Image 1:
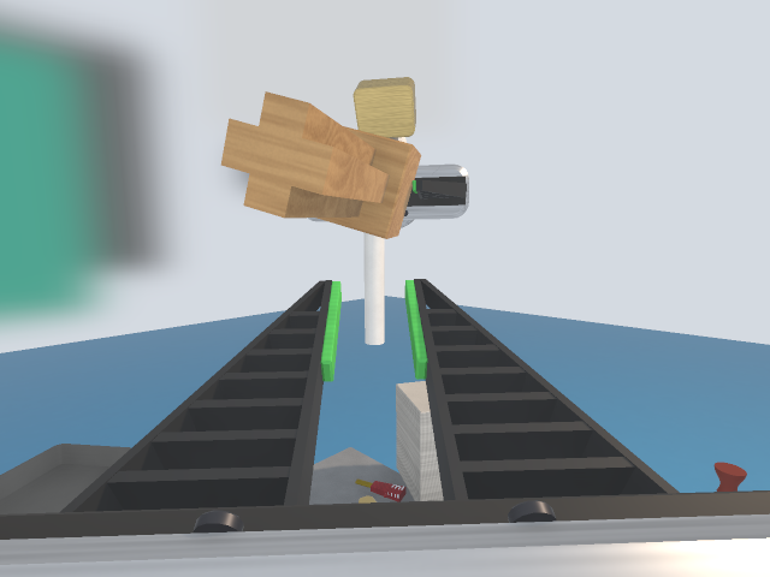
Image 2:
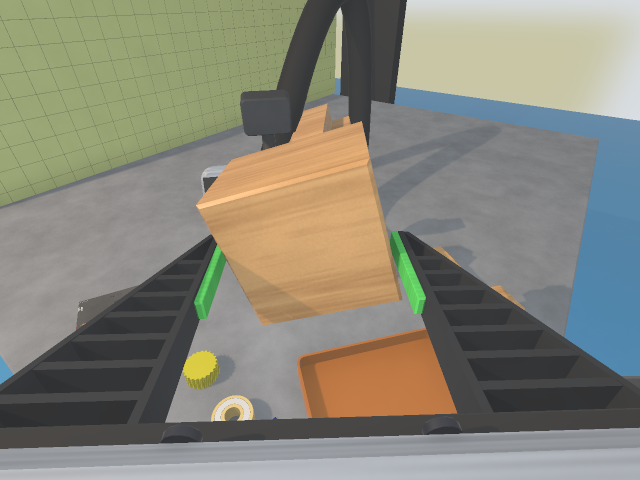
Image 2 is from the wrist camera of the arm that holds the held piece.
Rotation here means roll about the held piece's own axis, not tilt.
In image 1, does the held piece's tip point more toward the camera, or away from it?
Toward
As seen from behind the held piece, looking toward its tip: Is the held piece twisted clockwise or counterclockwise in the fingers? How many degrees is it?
Counterclockwise, 17 degrees
